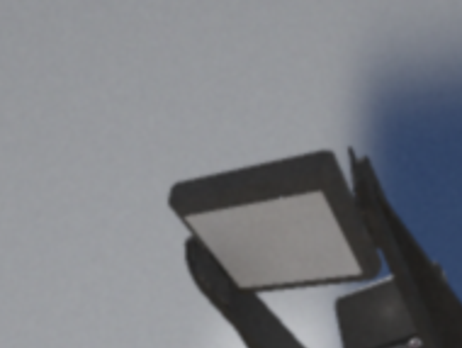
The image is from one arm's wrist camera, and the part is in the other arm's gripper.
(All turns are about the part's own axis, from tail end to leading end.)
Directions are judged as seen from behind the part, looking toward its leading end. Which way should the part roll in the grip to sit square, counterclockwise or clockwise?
Clockwise

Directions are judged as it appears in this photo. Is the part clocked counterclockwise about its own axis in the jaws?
No

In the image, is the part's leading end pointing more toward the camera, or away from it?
Toward

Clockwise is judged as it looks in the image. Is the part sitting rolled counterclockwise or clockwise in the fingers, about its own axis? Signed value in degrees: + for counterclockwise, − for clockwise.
-16

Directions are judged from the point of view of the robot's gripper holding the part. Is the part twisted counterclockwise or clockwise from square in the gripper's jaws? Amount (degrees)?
Counterclockwise, 16°
